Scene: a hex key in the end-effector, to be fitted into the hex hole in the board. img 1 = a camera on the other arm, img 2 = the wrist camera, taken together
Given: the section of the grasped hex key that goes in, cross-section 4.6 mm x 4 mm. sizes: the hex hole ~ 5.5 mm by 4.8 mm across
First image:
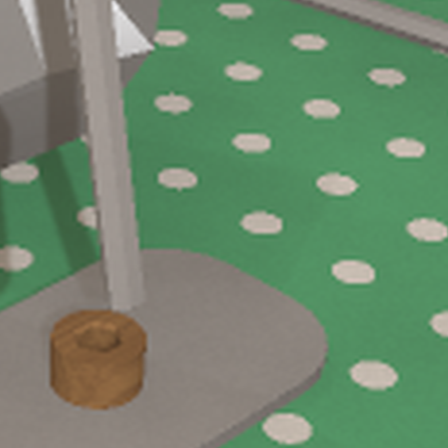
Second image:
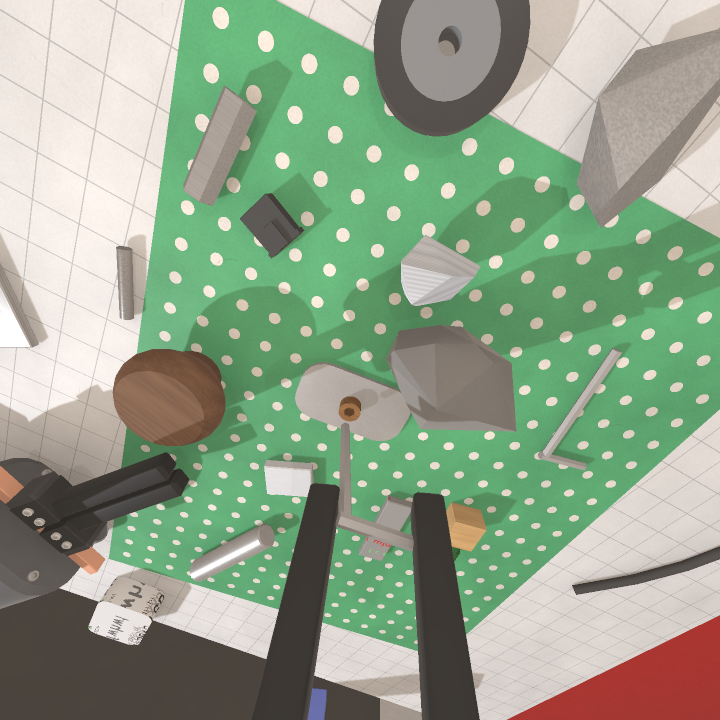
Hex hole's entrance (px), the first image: (98, 336)
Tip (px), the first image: (126, 303)
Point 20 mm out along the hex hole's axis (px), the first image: (107, 192)
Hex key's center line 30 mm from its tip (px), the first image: (96, 54)
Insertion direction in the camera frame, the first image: [-0.01, 0.81, 0.59]
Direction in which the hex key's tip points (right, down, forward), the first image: [0.14, 0.89, 0.43]
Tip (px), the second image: (345, 426)
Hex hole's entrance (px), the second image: (349, 412)
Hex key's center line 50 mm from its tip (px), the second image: (345, 486)
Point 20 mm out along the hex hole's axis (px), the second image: (345, 437)
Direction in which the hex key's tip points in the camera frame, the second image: [-0.04, -0.25, 0.97]
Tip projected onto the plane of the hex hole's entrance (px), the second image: (346, 418)
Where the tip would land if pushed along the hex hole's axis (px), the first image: (122, 351)
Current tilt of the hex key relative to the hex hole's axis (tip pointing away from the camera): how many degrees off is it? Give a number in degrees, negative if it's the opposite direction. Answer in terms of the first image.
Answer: -9
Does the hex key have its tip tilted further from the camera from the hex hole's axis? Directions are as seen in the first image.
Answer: No
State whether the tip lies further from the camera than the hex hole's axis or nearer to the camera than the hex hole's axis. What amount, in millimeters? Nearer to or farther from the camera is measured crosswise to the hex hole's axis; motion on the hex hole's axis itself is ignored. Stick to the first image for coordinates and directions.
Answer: Nearer, 2.7 mm
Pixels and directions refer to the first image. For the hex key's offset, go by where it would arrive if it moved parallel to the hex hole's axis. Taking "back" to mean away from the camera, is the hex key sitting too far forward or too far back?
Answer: too far forward
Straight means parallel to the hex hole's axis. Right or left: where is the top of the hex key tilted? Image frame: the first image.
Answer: left
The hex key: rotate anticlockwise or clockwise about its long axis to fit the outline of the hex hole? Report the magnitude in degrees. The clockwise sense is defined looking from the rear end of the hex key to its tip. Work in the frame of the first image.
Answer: Anticlockwise, 1°
